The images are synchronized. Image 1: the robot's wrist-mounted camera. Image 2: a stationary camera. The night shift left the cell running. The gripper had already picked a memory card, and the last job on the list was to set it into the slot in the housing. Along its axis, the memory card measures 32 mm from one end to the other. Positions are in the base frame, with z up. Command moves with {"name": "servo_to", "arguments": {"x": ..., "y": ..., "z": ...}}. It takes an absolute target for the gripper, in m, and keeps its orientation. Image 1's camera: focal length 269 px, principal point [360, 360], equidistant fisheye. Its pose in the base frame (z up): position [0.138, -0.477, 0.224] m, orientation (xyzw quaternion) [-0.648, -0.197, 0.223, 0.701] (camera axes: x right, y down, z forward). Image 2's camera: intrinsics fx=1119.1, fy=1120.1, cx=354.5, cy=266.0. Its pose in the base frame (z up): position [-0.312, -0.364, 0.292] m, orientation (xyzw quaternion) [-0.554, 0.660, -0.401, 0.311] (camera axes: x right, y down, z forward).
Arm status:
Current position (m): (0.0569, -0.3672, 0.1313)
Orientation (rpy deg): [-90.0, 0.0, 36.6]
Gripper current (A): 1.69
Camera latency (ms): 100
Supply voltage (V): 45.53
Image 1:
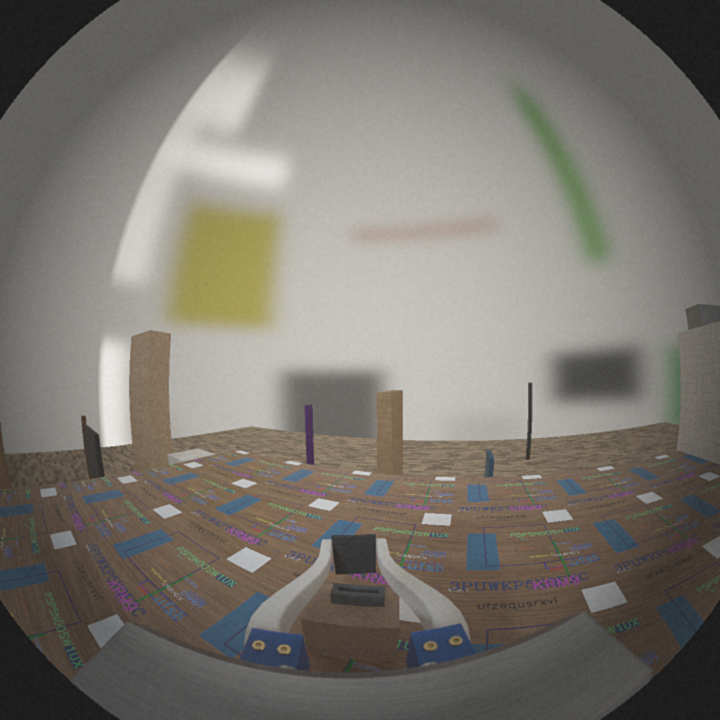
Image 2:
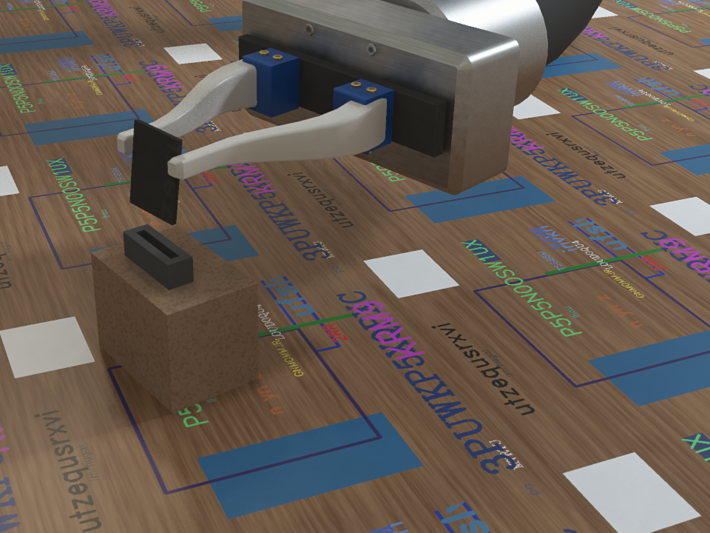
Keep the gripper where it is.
{"name": "servo_to", "arguments": {"x": 0.0569, "y": -0.3672, "z": 0.1313}}
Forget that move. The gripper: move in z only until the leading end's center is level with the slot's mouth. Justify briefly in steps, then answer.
Now at (0.0569, -0.3672, 0.1313)
Move by (0.0000, 0.0000, -0.0138)
x: 0.0569 + 0.0000 = 0.0569
y: -0.3672 + 0.0000 = -0.3672
z: 0.1313 - 0.0138 = 0.1175
Answer: {"name": "servo_to", "arguments": {"x": 0.0569, "y": -0.3672, "z": 0.1175}}
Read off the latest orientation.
[-90.0, 0.0, 36.6]
